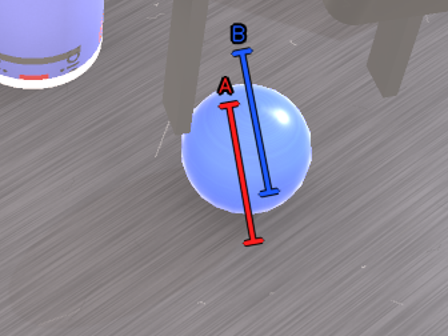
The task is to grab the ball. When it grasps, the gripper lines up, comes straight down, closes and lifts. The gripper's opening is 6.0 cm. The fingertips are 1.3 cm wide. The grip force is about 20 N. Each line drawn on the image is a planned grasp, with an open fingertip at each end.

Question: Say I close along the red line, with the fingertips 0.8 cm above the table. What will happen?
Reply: It's held firmly, and lifts cleanly.
